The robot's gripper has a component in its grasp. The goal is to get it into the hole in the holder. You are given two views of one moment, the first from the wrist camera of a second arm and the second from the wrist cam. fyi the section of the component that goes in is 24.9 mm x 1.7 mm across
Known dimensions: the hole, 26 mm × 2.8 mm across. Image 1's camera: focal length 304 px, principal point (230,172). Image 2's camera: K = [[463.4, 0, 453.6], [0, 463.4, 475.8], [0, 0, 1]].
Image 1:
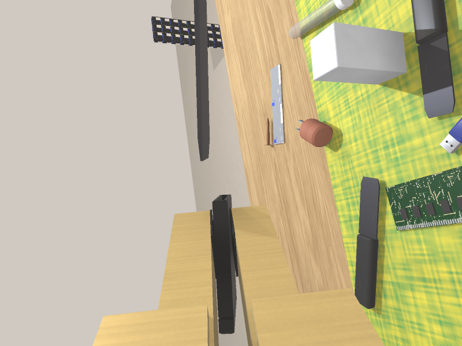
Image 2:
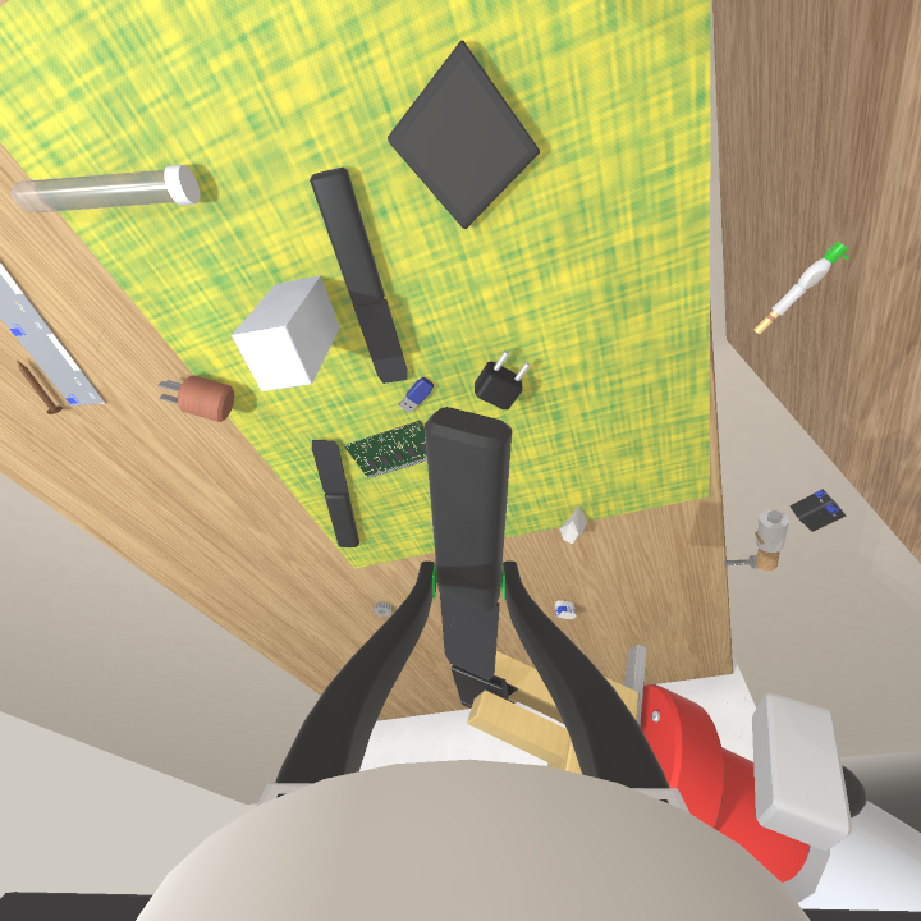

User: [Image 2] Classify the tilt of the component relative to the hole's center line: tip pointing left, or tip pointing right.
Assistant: Left

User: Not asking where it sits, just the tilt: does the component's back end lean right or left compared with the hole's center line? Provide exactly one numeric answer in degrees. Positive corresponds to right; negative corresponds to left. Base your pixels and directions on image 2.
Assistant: 6

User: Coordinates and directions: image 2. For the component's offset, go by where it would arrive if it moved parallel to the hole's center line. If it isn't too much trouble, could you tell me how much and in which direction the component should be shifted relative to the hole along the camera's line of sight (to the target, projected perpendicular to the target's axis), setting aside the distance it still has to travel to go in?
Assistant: 5.0 mm away from the camera

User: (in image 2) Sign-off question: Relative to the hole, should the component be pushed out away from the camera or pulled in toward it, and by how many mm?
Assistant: Out away from the camera, 5.0 mm

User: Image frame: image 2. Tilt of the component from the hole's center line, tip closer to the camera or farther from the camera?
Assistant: Farther

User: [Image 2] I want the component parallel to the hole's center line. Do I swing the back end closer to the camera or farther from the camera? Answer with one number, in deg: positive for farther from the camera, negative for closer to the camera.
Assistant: 2

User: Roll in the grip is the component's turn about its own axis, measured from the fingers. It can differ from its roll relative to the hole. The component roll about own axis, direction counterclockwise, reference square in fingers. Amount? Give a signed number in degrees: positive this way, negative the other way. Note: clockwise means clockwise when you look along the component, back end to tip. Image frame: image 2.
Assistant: -24
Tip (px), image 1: (204,159)
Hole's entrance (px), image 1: (222,197)
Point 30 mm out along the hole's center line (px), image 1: (218,121)
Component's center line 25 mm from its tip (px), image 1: (203,94)
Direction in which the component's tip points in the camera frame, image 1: [0.02, 0.99, 0.11]
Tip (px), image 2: (469,671)
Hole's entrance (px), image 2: (477,673)
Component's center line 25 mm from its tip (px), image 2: (469,645)
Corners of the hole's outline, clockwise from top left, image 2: (456,662), (502,680), (500,685), (453,666)
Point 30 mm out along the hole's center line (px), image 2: (470,644)
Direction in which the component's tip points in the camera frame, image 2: [0.02, 0.74, 0.67]
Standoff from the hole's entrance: 1.52 cm
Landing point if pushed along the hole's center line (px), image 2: (472,685)
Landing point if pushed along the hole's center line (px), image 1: (206,198)
